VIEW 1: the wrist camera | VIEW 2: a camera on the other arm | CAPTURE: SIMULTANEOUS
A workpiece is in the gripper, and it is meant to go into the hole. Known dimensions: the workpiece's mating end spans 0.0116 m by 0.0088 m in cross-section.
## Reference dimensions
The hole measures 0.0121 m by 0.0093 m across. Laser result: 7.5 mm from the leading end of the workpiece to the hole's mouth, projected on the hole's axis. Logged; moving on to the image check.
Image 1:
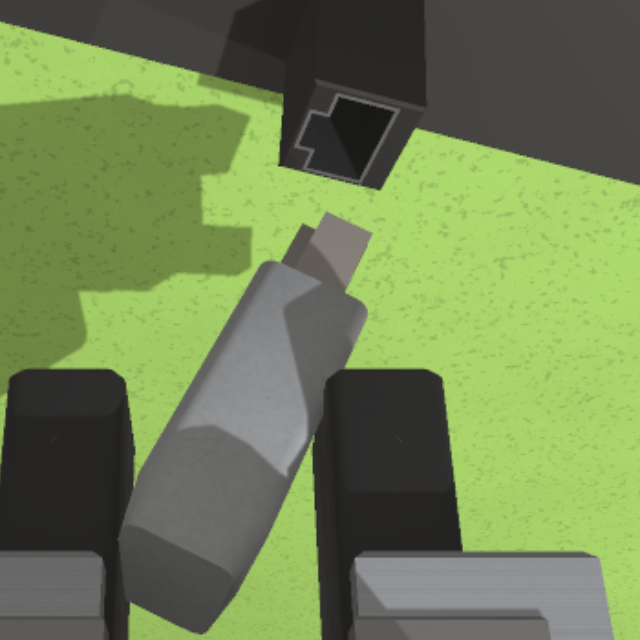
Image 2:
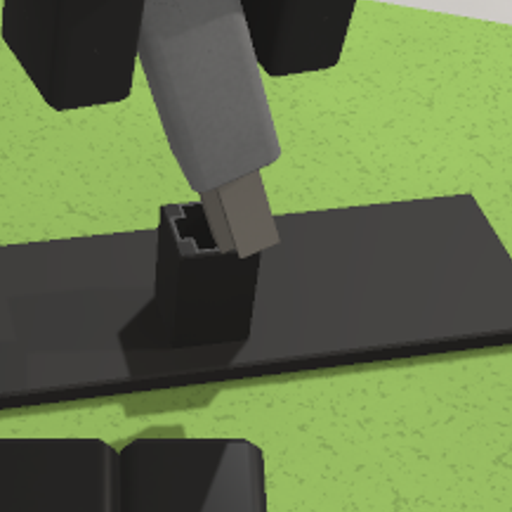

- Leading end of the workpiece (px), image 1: (335, 253)
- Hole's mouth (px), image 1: (349, 140)
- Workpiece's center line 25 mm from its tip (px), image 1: (270, 378)
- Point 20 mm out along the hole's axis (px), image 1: (345, 265)
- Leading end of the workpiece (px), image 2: (249, 232)
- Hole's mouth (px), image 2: (209, 225)
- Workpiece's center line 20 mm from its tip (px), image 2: (216, 124)
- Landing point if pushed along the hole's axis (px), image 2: (244, 270)
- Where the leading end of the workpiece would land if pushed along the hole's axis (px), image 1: (336, 210)

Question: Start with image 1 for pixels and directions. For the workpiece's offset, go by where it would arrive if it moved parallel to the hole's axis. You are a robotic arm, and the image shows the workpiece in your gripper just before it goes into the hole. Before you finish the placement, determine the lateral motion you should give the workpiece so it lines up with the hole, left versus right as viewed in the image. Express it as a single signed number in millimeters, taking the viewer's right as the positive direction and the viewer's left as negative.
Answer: +1.3 mm

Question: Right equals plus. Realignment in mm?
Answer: 1.3 mm

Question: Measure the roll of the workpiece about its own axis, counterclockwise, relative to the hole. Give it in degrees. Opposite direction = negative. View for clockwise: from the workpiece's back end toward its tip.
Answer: +2

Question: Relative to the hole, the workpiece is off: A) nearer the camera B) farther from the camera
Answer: B

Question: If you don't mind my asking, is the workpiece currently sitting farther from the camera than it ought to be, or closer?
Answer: farther

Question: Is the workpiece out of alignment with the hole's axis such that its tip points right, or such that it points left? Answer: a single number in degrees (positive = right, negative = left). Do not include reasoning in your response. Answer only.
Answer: +16

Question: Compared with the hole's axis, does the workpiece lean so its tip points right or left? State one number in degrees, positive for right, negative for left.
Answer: +16

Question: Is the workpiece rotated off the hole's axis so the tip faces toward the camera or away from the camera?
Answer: Away

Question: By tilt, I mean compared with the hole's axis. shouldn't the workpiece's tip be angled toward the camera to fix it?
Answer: yes
